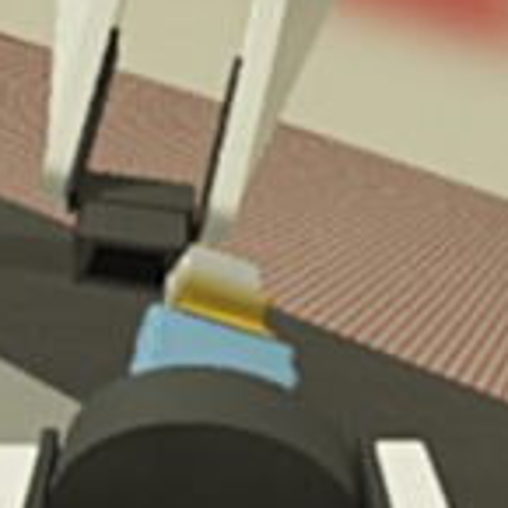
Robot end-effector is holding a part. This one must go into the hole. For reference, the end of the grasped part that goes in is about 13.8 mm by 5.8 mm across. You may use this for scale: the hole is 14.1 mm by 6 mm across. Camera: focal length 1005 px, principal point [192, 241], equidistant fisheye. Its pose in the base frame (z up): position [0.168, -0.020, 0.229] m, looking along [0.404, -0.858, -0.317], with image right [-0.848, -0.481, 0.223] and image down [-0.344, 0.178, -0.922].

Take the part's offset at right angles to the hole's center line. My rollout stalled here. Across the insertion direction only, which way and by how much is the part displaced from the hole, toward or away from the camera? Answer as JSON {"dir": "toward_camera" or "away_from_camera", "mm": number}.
{"dir": "toward_camera", "mm": 4.1}
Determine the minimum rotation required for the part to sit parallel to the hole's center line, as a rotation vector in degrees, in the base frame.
[0, 0, 2]
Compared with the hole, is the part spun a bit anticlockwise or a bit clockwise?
clockwise
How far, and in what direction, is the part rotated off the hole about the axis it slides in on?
10 degrees clockwise
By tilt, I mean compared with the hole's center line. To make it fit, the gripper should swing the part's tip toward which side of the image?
Left
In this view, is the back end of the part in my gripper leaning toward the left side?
Yes
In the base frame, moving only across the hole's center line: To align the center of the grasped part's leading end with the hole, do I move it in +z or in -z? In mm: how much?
6.4 mm -z
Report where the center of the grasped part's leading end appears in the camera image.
[219, 265]
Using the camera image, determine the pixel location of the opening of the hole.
[127, 265]
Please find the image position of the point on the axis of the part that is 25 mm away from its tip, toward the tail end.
[215, 344]
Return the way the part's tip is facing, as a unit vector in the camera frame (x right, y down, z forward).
[0.04, -0.38, 0.92]
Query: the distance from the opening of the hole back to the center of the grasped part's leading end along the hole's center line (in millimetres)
7.6
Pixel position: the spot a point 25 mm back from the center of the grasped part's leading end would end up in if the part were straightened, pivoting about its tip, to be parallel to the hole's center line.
[223, 344]
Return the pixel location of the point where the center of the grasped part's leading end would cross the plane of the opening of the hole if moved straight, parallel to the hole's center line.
[218, 246]
